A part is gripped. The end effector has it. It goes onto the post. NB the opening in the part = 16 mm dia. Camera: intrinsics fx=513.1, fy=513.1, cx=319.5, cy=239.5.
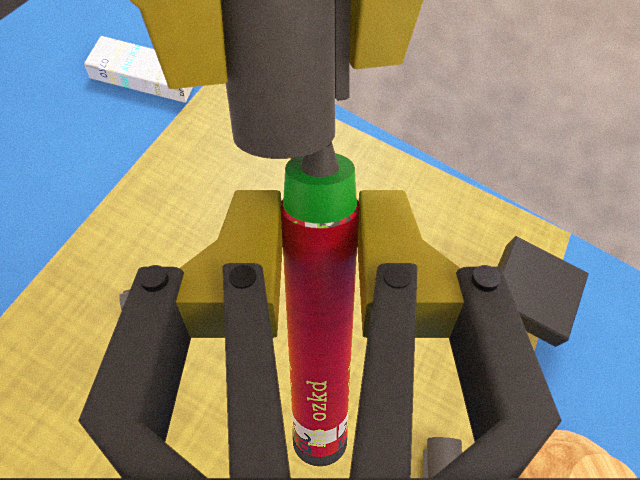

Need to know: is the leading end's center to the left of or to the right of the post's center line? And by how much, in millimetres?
Left, 7 mm

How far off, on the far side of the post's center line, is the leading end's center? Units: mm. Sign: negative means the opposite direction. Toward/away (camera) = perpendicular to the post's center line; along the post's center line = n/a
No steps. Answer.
2

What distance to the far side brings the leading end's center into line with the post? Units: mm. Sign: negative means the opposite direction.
-2

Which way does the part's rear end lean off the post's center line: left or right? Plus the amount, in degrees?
Left, 1 deg

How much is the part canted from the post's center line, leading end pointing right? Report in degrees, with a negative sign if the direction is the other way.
1
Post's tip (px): [319, 142]
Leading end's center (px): [284, 135]
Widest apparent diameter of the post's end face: 24 px
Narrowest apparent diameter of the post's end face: 11 px
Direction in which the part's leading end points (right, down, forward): [0.02, 0.79, 0.61]
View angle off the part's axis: 64 deg
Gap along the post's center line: 0 mm
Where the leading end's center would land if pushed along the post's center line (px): [284, 137]
